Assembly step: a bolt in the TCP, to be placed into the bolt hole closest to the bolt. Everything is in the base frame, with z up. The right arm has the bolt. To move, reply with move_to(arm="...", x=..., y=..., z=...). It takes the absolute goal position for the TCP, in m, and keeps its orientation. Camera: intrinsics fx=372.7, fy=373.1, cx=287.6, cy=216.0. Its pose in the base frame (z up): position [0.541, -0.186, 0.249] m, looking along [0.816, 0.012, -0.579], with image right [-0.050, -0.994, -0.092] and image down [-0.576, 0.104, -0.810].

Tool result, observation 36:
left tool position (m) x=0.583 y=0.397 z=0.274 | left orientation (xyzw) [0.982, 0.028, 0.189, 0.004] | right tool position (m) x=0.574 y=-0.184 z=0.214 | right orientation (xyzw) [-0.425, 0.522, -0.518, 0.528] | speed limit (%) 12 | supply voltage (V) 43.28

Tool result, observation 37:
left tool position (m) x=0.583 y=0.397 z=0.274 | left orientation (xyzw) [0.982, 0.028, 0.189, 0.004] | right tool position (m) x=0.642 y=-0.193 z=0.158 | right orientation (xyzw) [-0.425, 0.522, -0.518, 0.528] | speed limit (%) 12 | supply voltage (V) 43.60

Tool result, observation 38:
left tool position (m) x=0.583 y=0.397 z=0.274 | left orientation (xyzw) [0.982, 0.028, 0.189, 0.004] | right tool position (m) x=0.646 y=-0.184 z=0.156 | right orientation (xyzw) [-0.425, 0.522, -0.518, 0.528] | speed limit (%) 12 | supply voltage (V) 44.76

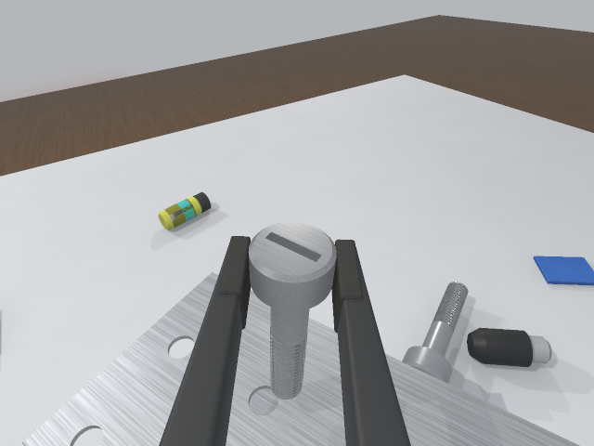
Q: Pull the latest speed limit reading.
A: 12%

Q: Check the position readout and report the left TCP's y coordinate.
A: 0.397 m

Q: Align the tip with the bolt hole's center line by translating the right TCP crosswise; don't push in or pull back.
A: move_to(arm="right", x=0.649, y=-0.170, z=0.156)
